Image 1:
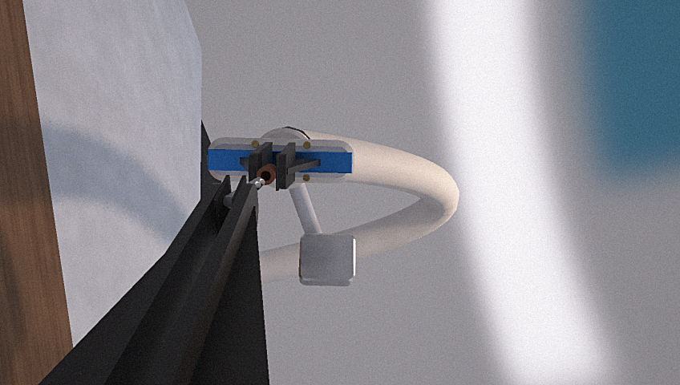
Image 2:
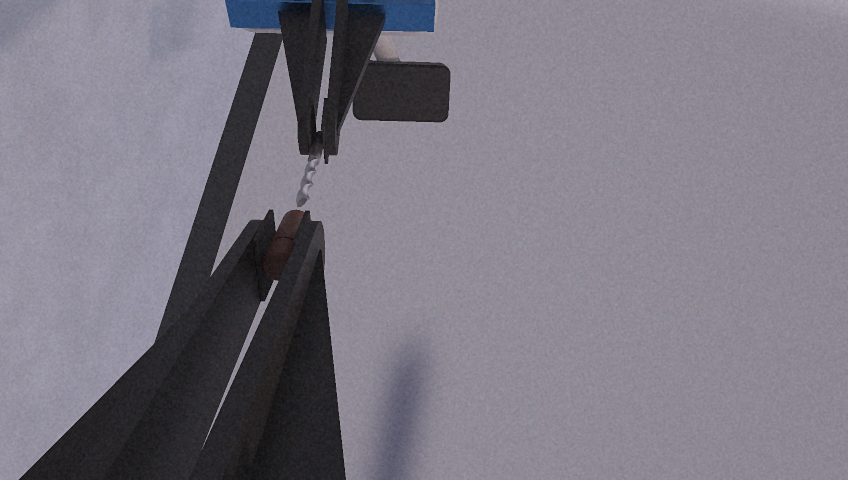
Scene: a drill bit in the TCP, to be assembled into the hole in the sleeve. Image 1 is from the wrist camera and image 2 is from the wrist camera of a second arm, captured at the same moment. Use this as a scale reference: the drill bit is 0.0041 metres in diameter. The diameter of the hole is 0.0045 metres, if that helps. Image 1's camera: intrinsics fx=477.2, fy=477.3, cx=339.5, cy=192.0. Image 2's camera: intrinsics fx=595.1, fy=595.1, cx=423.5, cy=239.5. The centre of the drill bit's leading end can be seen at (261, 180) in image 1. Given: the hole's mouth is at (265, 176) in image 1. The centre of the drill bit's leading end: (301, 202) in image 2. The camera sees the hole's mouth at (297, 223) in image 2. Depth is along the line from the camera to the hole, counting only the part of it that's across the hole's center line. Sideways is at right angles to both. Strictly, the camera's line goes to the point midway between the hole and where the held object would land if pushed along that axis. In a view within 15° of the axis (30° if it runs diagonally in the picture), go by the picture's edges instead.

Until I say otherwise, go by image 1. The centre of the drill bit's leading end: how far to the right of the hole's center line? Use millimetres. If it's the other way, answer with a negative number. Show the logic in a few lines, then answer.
Leading end at (261, 180), hole at (265, 176)
Gap along the axis ≈ 11.6 mm
Pushed straight in, it lands at (263, 178)
Its miss has a component of 1.8 px to the left
Scale that way ≈ 2.25 px/mm
Offset = 1.8 / 2.25 = 0.8 mm
Answer: -0.8

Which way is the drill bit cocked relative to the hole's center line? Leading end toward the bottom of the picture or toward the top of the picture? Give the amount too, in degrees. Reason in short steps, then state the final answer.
Leading end at (261, 180)
50 mm back along its center line: (234, 197)
If it were straight, that would be at (244, 195)
The difference has a component of 2.3 px toward the bottom of the picture
At about 3.11 px/mm, that's 2.3 / 3.11 = 0.7 mm
Its tail end leans asin(0.7 / 50) = 1° that way, so its leading end points toward the top of the picture
Answer: up, 1°

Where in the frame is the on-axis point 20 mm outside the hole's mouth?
(260, 180)

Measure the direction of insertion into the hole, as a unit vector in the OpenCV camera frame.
[-0.06, -0.12, 0.99]

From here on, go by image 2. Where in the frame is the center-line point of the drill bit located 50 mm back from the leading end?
(318, 143)

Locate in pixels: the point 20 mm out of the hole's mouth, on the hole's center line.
(309, 193)

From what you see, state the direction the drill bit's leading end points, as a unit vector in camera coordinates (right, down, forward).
[0.06, 0.49, -0.87]

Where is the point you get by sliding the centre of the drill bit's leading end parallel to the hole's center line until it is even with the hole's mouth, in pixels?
(294, 219)
